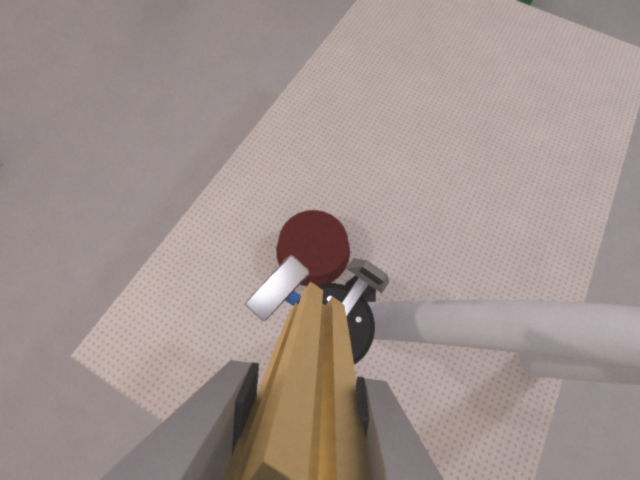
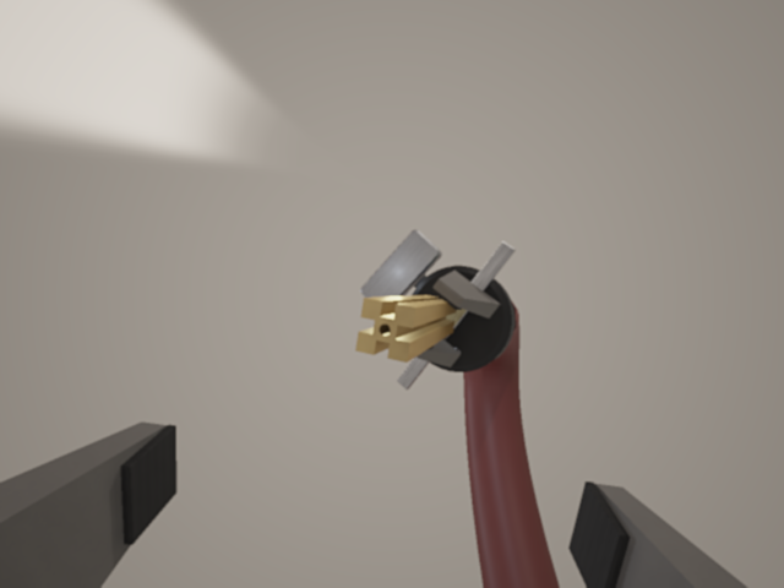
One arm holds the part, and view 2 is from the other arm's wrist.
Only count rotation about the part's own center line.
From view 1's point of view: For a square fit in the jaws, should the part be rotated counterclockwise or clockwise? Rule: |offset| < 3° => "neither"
Counterclockwise
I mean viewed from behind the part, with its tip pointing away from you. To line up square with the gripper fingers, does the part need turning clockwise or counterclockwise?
Counterclockwise
